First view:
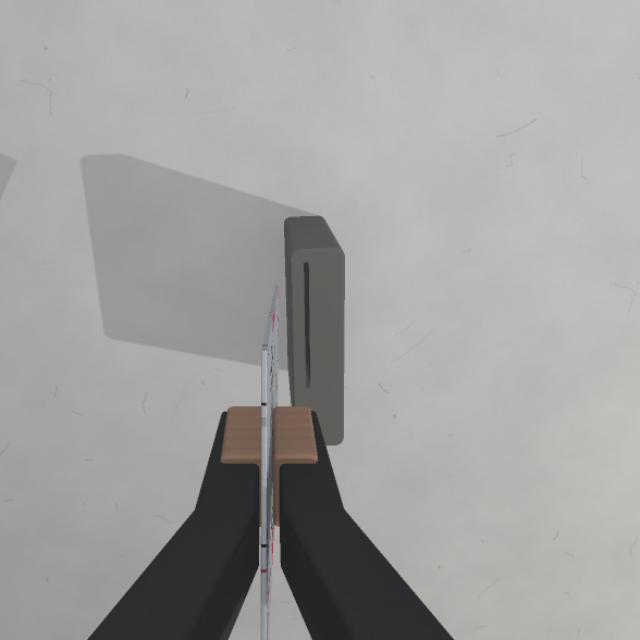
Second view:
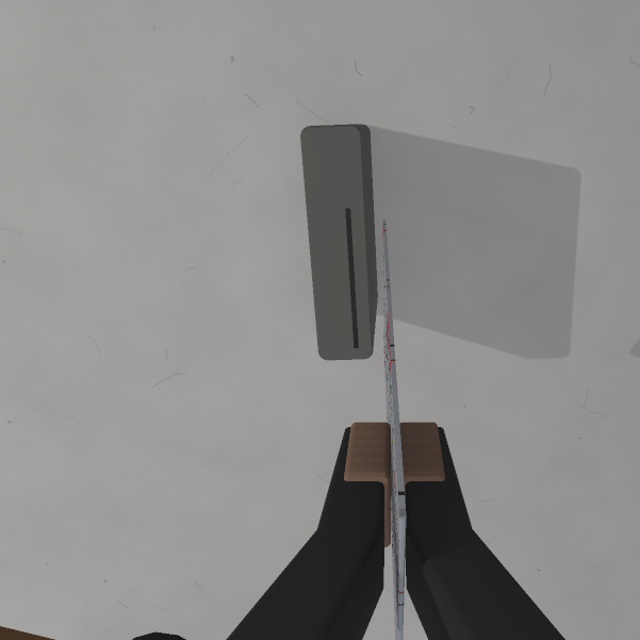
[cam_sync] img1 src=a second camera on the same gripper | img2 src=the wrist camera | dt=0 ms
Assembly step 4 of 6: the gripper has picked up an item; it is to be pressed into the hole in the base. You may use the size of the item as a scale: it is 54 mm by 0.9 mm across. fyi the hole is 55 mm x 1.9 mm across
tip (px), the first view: [276, 359]
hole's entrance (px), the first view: [307, 327]
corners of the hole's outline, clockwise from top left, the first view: [303, 263], [308, 263], [310, 387], [305, 387]
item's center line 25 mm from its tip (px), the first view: [274, 384]
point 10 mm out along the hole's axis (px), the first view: [309, 340]
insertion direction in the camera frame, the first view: [0.00, -0.23, 0.97]
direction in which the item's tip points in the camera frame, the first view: [0.05, 0.02, 1.00]
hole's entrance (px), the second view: [352, 281]
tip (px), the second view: [384, 292]
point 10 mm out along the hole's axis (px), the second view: [349, 290]
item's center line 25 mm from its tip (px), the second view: [387, 345]
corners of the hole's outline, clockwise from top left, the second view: [345, 209], [350, 209], [358, 347], [353, 347]
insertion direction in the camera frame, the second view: [0.00, -0.23, 0.97]
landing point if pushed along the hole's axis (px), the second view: [385, 273]
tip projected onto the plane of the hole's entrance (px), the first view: [276, 334]
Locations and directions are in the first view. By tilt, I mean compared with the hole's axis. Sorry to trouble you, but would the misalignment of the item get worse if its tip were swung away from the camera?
Yes
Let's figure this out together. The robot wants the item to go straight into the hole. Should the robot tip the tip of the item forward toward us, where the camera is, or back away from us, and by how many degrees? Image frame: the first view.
Forward toward us, 15 degrees.
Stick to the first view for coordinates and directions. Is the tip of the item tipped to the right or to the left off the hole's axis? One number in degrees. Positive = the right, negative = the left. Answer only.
1
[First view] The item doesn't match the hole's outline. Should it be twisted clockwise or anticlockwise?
anticlockwise
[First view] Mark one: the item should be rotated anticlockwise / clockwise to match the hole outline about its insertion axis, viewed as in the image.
anticlockwise
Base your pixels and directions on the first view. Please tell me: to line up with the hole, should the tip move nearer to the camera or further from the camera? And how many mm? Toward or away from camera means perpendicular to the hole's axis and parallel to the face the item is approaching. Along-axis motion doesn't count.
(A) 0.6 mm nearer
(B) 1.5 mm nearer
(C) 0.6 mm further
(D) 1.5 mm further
B
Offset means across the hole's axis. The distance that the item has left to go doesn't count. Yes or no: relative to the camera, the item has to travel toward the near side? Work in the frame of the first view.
Yes
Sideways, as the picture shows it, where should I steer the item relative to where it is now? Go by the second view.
Further left
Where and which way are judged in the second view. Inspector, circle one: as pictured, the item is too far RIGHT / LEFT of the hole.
Right
